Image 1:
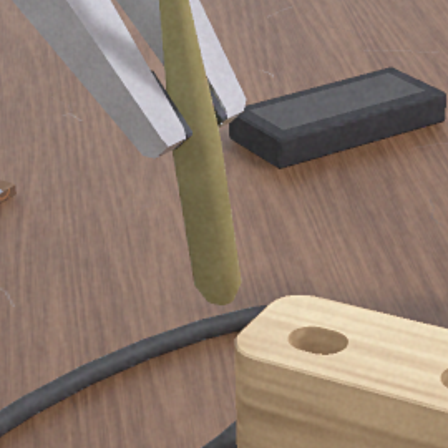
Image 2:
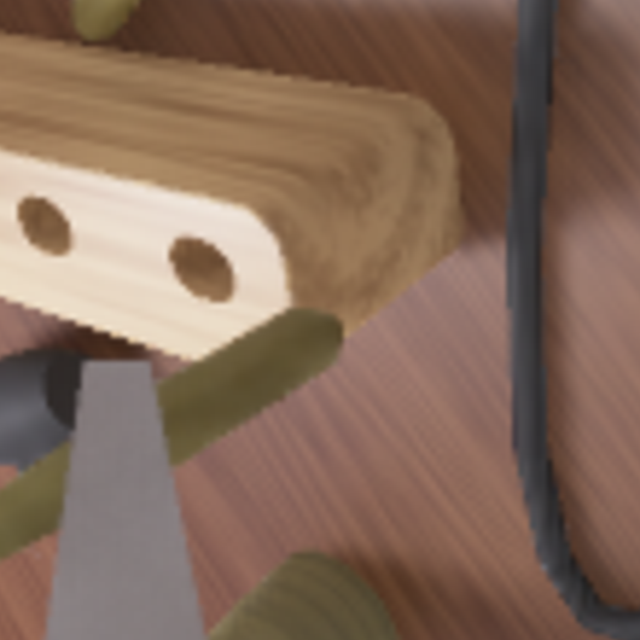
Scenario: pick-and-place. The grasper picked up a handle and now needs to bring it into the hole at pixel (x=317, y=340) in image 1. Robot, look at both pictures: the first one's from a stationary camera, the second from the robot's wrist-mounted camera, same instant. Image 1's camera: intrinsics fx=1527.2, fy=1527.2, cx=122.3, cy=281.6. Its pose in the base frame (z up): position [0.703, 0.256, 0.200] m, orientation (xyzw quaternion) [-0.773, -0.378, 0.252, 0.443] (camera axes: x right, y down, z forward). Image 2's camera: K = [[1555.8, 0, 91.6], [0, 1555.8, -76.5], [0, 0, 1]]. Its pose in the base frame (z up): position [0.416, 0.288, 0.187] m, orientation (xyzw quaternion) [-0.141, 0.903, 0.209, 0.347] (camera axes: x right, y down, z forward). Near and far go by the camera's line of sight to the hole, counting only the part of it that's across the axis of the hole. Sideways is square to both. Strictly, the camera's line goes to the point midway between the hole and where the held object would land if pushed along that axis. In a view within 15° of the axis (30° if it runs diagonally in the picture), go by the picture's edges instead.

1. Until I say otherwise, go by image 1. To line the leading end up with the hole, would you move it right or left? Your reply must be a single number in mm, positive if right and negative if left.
19.6
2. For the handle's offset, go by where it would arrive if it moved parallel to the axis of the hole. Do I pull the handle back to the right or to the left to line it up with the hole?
right
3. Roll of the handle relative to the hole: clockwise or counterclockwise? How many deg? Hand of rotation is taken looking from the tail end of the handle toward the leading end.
0 degrees
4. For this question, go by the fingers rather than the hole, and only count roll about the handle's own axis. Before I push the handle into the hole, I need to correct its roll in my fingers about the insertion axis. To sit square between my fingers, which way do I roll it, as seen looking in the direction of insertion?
Clockwise
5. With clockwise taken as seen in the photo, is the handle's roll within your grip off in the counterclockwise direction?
Yes
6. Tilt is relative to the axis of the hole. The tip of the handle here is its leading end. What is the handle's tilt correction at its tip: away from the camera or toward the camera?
The tip needs 5° toward the camera.
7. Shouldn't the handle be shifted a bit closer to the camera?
Yes
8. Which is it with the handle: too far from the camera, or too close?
Too far from the camera, 12.4 mm.
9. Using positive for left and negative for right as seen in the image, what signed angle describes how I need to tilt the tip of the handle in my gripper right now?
6°
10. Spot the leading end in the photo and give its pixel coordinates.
(220, 298)
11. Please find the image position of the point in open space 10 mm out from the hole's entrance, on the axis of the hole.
(318, 296)
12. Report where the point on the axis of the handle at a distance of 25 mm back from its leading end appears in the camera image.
(204, 194)
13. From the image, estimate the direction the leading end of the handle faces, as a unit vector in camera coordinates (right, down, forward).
[0.16, 0.82, 0.55]
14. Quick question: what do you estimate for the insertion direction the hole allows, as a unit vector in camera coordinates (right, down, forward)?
[0.06, 0.88, 0.48]
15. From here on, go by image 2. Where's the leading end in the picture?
(324, 327)
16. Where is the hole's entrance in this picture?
(201, 269)
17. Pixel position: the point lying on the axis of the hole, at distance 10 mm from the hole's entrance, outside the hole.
(155, 300)
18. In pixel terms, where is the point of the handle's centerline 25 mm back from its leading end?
(206, 400)
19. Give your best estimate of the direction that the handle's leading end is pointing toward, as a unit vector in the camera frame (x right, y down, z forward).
[0.67, -0.15, 0.73]
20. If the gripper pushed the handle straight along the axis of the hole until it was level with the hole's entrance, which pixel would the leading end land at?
(337, 317)
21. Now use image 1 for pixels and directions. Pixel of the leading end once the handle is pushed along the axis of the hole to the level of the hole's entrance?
(220, 310)
